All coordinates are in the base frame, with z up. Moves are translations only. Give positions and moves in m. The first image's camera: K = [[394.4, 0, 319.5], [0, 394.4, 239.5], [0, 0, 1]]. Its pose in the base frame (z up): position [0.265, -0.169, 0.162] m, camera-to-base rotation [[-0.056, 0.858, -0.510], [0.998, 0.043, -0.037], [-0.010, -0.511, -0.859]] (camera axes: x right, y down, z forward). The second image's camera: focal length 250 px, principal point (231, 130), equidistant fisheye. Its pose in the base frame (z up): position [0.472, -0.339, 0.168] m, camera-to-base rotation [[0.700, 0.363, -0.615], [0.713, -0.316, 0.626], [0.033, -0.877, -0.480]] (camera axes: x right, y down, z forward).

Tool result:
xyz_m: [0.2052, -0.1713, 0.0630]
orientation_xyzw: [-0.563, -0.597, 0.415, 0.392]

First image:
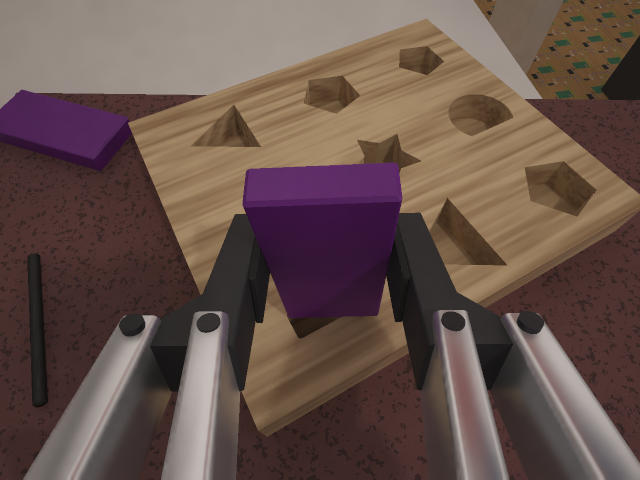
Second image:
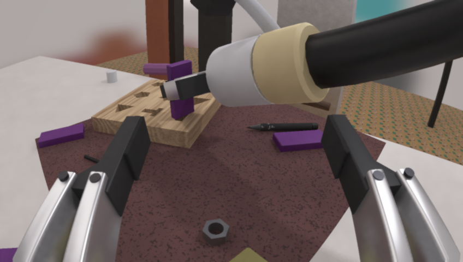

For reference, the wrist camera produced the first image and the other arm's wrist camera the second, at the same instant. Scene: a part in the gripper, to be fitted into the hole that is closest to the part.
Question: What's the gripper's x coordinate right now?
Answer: 0.2052 m
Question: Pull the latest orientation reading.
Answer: [-0.563, -0.597, 0.415, 0.392]
